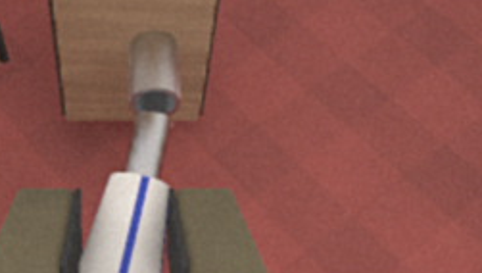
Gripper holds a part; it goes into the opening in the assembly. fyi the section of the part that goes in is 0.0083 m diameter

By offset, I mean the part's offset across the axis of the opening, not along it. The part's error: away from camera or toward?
Away from the camera.

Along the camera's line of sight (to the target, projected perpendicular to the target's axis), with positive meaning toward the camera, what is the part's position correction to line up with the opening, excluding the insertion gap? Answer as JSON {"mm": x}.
{"mm": 1.6}
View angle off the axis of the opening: 53.4°
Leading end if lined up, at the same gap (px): (154,114)

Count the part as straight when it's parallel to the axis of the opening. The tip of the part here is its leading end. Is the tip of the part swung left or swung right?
It's swung right.

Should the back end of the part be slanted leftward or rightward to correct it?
It should be slanted rightward.
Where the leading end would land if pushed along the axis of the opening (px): (154,108)
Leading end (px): (154,119)
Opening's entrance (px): (154,104)

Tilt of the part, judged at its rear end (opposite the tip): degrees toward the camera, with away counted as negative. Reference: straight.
-13.0°

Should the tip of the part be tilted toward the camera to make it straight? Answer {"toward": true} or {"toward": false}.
{"toward": false}
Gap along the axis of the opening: 3.0 mm

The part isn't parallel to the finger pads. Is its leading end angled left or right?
Right
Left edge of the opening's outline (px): (134,104)
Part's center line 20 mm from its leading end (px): (135,203)
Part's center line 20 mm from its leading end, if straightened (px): (156,197)
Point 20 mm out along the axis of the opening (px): (156,181)
